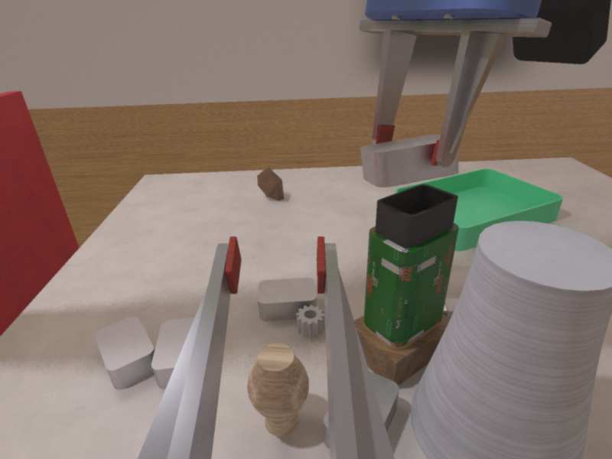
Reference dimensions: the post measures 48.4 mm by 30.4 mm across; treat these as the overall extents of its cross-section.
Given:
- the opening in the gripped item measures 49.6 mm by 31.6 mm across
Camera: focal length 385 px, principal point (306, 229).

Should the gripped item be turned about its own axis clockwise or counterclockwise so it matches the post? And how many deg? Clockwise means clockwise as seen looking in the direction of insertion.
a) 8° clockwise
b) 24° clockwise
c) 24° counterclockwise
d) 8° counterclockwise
c
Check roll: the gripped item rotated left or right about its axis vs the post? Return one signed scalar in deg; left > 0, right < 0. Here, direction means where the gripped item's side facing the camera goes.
24
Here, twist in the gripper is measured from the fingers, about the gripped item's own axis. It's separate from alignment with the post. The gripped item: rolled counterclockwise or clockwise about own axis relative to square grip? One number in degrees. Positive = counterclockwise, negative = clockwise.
-24
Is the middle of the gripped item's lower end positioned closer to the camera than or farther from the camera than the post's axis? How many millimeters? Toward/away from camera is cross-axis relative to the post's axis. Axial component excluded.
closer, 2.3 mm
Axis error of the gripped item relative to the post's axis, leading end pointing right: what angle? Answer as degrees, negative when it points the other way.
9
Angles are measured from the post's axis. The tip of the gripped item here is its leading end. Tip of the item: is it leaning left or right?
Right.
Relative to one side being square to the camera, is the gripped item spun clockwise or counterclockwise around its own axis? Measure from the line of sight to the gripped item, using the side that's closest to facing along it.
counterclockwise
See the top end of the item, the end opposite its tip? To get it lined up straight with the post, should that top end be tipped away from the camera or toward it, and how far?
Toward the camera, 7 degrees.
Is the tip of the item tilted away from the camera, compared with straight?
No
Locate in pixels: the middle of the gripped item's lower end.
(409, 175)
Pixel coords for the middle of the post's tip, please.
(417, 199)
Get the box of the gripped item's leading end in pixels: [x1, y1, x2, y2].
[360, 164, 463, 188]
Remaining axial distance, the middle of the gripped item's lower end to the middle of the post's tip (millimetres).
16.1 mm
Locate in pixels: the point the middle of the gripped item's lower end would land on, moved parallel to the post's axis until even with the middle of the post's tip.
(406, 199)
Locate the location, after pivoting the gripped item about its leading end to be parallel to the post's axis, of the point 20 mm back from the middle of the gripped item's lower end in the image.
(412, 144)
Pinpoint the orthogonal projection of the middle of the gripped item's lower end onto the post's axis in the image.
(420, 175)
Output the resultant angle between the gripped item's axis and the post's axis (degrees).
11°
